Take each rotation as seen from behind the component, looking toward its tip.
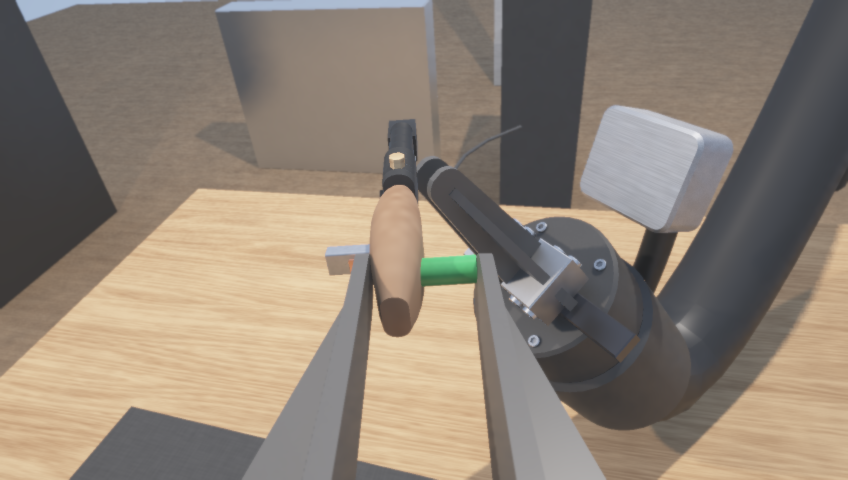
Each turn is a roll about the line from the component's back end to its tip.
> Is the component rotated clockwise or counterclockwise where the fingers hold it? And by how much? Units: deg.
4 deg counterclockwise
